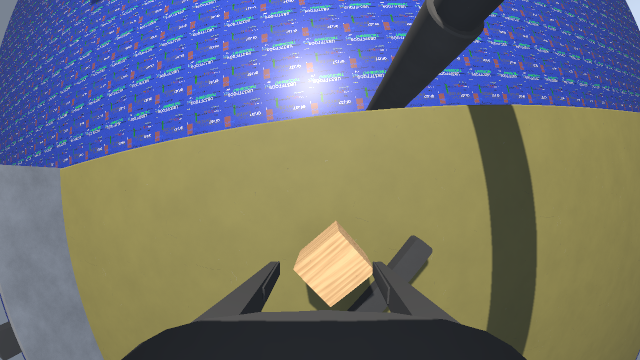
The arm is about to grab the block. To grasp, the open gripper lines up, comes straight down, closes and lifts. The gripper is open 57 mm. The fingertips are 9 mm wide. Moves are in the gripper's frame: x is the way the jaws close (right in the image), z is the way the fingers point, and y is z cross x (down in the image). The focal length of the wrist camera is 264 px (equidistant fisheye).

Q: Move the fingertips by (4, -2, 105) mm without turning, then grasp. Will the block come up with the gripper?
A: No.

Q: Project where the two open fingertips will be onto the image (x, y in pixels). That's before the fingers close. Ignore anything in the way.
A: (302, 232) and (359, 232)
